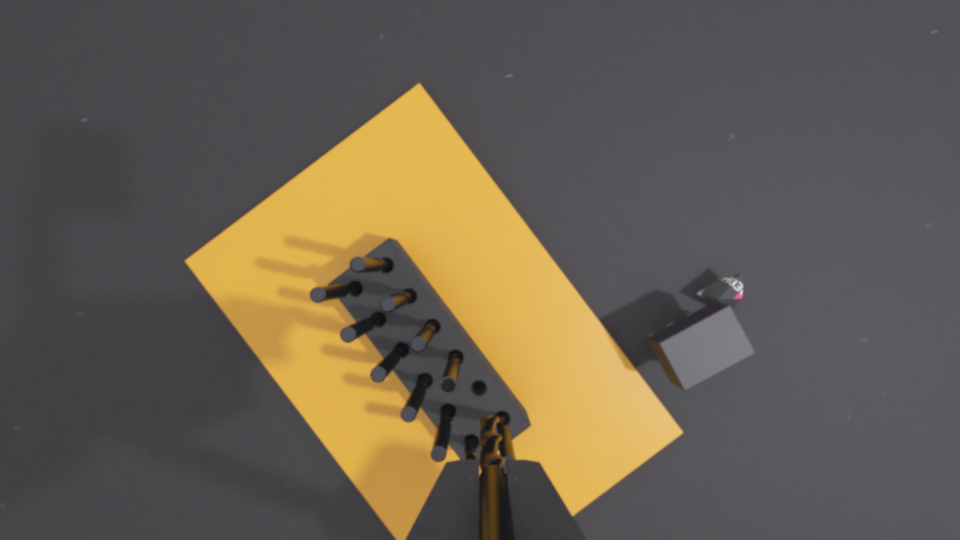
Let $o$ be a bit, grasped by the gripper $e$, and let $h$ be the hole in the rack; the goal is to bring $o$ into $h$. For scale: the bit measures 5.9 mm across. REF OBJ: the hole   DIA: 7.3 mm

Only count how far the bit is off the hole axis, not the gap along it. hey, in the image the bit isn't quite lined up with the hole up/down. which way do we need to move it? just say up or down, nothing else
down

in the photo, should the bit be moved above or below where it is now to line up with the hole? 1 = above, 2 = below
2

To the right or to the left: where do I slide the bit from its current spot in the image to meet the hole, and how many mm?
To the left, 3.4 mm

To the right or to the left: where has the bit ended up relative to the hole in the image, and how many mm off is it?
To the right, 3.4 mm

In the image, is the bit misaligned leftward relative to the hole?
No
